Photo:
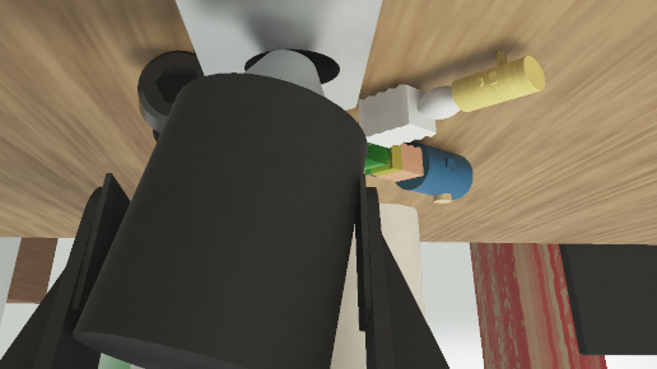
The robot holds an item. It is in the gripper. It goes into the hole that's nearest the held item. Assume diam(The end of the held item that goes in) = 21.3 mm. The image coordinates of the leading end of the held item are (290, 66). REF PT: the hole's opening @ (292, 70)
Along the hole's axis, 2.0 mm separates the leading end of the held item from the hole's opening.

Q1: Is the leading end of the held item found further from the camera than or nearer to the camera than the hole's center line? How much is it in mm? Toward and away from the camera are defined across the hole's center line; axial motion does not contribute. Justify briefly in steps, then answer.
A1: Tip at (290, 66), hole at (292, 70)
Gap along the axis ≈ 2.0 mm
Pushed straight in, it lands at (290, 59)
Its miss has a component of 10.9 px nearer to the camera
Scale that way ≈ 1.66 px/mm
Offset = 10.9 / 1.66 = 6.6 mm
Answer: 6.6 mm nearer

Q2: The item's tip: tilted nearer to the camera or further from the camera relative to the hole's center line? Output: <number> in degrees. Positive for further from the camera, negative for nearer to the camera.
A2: 11

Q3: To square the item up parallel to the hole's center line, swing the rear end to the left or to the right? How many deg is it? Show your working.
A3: Tip at (290, 66)
50 mm back along its center line: (226, 279)
If it were straight, that would be at (283, 294)
The difference has a component of 55.6 px to the left
At about 5.19 px/mm, that's 55.6 / 5.19 = 10.7 mm
Its rear end leans asin(10.7 / 50) = 12° that way, so its tip points to the right
Answer: 12° right
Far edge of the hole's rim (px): (291, 87)
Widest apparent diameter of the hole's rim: 95 px
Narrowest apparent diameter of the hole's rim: 38 px
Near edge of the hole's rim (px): (293, 49)
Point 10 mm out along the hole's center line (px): (291, 107)
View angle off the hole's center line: 66°
